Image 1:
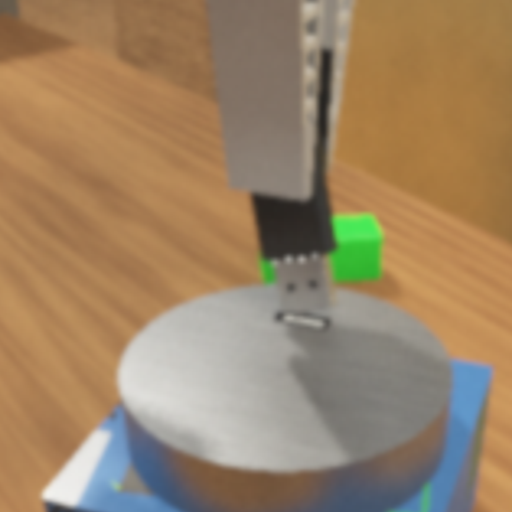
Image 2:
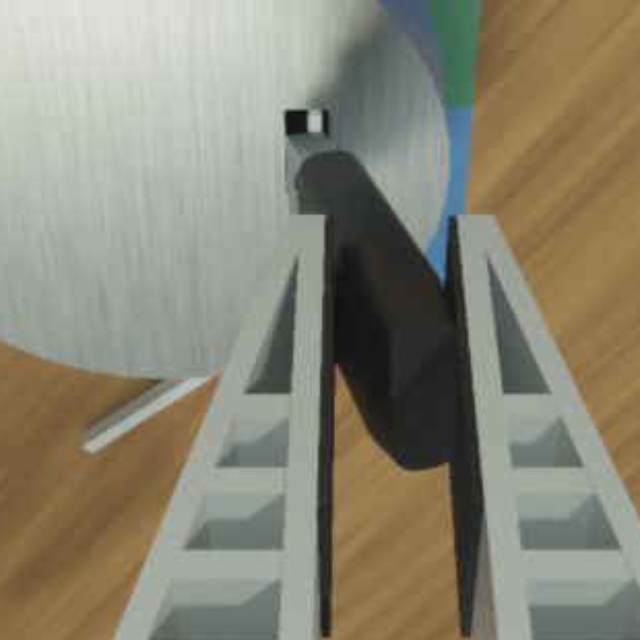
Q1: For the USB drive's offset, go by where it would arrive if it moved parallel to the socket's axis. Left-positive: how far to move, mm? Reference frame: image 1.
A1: 1.6 mm

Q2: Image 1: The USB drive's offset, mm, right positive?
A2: 1.6 mm

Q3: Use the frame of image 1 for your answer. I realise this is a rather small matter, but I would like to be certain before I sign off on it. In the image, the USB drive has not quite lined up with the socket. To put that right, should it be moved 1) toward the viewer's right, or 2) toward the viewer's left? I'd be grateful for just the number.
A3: 2

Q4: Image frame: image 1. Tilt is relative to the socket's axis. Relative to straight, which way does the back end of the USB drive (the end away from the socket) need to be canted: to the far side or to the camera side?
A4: Camera side

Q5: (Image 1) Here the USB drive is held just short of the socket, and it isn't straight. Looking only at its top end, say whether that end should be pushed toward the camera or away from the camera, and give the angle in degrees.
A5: Toward the camera, 18.9°

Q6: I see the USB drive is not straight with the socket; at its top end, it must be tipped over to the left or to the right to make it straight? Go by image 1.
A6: It must be tipped to the right.
